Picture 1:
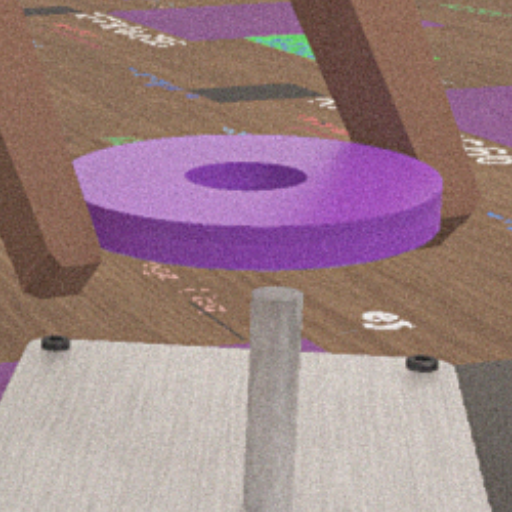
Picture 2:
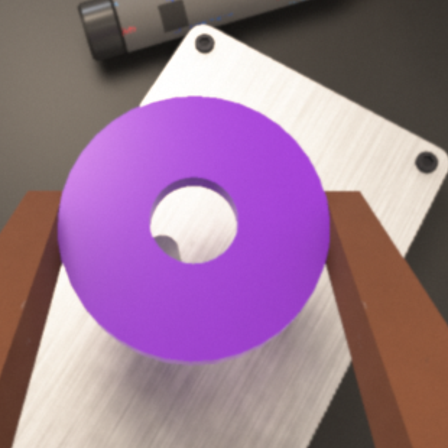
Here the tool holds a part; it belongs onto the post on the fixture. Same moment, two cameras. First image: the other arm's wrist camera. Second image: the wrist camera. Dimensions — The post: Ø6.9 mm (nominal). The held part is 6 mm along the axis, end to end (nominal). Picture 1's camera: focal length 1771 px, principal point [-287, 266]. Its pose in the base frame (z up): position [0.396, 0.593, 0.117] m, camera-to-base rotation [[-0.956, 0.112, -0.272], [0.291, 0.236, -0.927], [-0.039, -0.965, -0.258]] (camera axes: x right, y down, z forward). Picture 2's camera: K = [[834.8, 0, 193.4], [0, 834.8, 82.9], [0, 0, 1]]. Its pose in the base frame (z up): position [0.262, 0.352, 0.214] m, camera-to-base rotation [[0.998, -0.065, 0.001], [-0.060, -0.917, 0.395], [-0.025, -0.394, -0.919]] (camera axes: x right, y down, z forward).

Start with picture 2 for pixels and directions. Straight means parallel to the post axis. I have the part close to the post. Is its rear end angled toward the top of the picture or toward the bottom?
Top

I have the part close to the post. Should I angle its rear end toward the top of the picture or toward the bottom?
Bottom

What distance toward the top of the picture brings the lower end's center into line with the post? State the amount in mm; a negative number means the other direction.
-2

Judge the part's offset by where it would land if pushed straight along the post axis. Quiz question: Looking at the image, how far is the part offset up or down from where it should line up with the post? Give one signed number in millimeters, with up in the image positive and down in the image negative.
+2 mm

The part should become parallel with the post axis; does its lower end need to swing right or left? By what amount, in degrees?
1° right
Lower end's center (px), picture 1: [244, 217]
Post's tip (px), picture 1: [277, 293]
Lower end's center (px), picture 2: [193, 227]
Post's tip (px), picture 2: [162, 251]
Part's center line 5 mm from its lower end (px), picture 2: [193, 220]
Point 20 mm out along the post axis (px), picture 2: [155, 227]
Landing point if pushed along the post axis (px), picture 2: [195, 241]
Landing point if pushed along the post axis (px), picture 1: [241, 301]

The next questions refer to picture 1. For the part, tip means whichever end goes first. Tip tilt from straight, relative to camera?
2° away from the camera.

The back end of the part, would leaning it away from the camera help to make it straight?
Yes

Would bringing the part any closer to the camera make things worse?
Yes

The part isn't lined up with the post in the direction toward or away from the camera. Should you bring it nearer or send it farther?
Farther
